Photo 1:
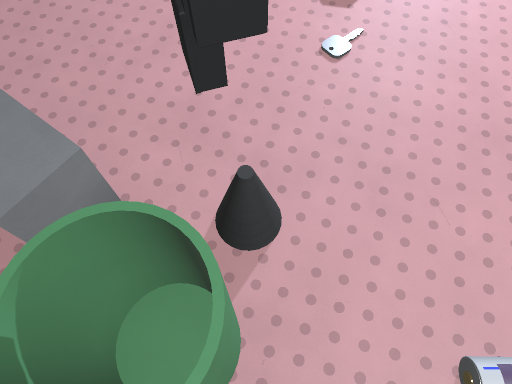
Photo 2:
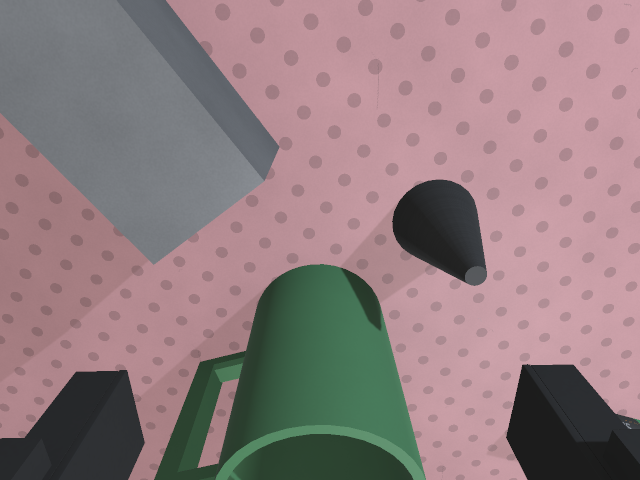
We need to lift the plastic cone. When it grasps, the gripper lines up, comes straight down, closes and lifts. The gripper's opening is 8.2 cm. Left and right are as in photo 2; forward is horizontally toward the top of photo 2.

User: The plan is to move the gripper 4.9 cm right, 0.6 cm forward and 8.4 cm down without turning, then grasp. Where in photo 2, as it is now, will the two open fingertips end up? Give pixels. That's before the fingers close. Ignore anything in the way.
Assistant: (340, 235) and (545, 232)

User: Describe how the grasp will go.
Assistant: It's held firmly, and lifts cleanly.

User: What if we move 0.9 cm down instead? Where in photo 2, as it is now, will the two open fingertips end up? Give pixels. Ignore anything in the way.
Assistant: (152, 378) and (496, 373)
